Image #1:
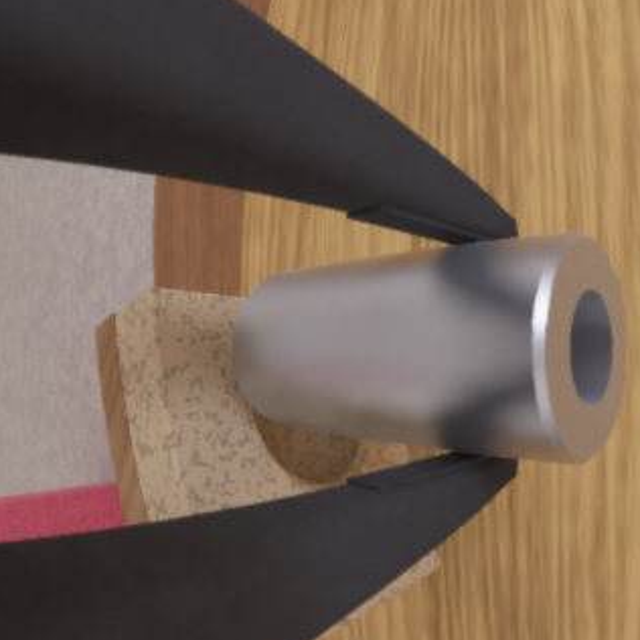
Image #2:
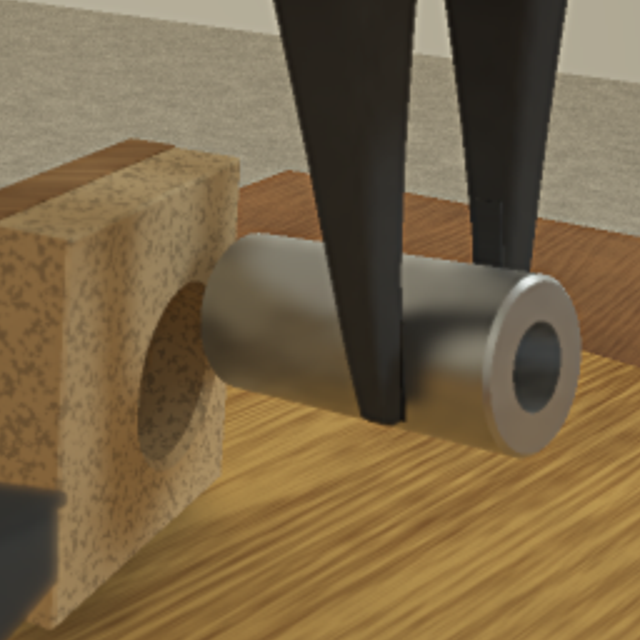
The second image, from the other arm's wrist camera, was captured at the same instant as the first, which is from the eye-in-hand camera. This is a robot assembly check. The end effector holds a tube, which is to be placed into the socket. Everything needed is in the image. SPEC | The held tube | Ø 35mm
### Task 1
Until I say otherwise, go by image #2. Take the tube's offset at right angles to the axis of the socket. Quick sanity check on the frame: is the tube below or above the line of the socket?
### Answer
Above

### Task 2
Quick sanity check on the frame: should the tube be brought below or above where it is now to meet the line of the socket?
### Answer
Below

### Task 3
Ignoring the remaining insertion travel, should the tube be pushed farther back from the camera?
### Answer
No.

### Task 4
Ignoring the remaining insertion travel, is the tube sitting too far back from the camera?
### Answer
Yes.

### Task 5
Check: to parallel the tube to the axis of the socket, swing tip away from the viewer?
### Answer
No

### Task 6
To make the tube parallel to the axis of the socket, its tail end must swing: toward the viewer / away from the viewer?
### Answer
Away
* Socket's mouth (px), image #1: (316, 407)
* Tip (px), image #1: (297, 348)
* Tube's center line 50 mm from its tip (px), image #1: (484, 348)
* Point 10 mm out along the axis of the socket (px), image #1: (344, 397)
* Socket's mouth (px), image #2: (180, 375)
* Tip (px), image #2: (253, 310)
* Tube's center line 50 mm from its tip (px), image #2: (448, 349)
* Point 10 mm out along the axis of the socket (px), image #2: (221, 385)
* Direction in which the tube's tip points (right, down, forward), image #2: [-0.67, -0.05, 0.74]
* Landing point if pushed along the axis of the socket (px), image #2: (205, 300)
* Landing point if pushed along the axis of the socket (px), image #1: (265, 363)

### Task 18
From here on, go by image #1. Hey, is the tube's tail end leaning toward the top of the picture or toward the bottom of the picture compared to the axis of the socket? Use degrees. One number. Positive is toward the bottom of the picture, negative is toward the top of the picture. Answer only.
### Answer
15
